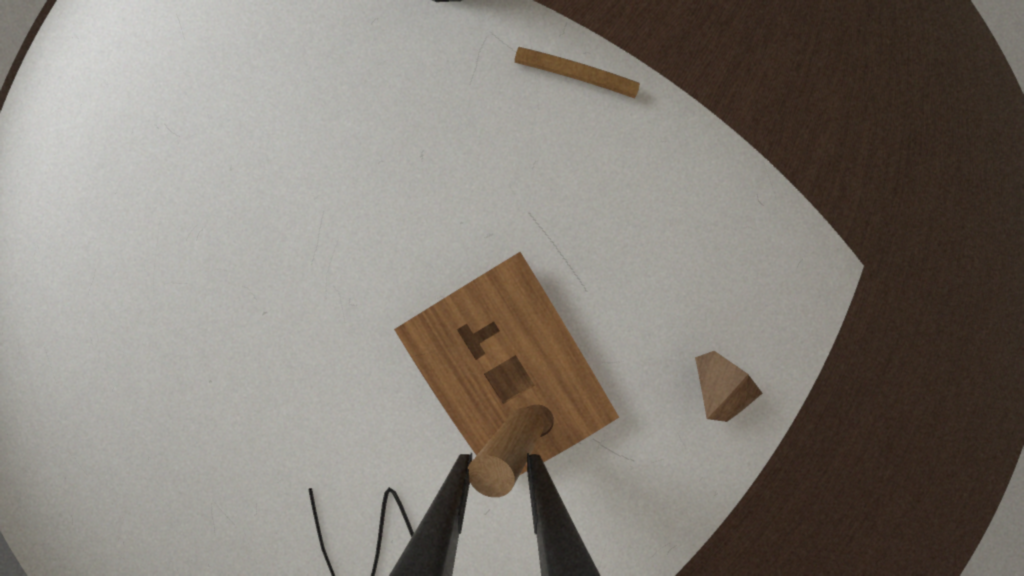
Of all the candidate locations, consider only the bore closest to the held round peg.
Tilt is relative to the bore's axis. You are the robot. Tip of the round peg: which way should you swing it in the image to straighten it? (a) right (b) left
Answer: b

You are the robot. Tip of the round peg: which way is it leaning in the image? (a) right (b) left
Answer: a

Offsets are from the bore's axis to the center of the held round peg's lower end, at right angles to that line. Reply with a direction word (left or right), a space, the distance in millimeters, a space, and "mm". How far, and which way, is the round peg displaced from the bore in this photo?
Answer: left 5.1 mm

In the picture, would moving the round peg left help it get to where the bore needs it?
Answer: No
